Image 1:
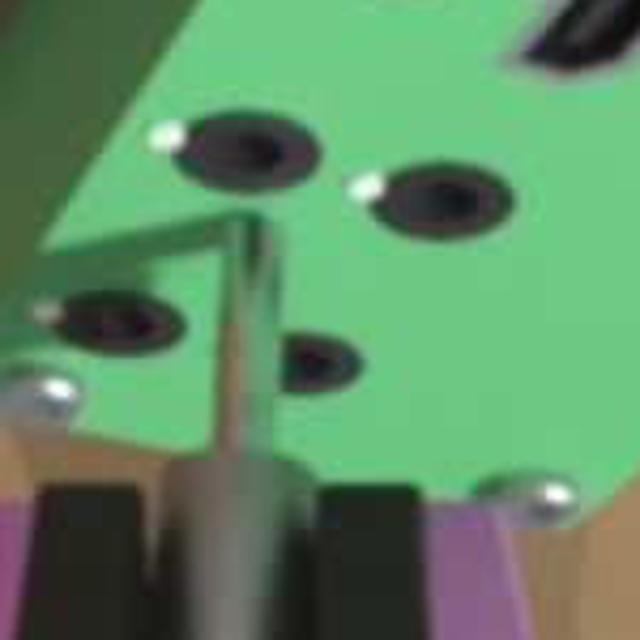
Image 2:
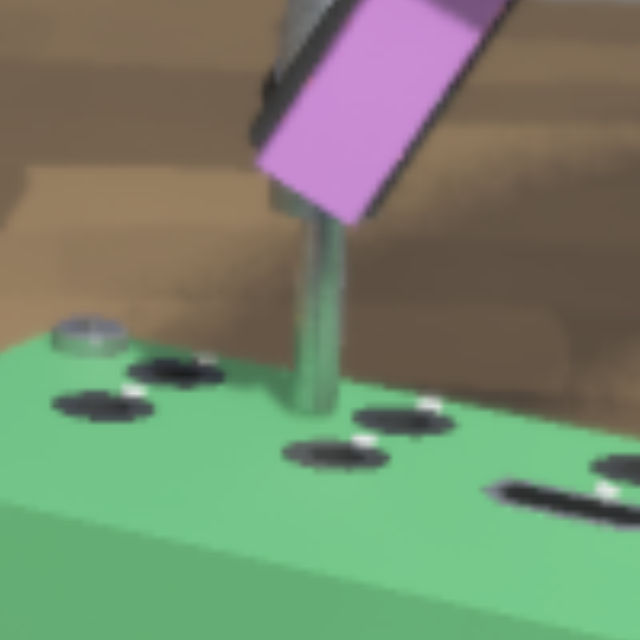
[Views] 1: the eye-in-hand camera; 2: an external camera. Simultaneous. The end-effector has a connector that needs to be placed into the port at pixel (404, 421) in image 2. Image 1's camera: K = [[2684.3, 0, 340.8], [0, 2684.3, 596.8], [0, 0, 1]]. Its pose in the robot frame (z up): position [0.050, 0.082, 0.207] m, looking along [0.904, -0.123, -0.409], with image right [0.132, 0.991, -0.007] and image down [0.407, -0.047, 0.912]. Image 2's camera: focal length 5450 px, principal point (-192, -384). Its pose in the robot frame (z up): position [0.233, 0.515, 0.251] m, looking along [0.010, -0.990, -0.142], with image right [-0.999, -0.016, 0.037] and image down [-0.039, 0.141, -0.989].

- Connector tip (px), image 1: (256, 225)
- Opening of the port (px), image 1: (246, 153)
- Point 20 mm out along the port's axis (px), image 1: (239, 450)
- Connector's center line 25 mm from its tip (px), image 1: (233, 589)
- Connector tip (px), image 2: (313, 413)
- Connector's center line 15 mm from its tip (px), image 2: (323, 243)
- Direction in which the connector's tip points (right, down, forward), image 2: [-0.05, 0.99, 0.11]
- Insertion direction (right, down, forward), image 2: [-0.04, 0.99, 0.14]
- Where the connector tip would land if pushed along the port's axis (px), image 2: (313, 415)
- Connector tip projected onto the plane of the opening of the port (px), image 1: (256, 223)
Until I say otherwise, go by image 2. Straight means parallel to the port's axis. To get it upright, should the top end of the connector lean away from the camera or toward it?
toward
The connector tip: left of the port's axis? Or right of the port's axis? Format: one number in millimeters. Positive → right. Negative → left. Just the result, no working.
-7.8
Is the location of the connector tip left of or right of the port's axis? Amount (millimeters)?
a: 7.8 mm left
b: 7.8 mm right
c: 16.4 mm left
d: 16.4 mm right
a
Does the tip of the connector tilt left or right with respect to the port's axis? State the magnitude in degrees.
0 degrees
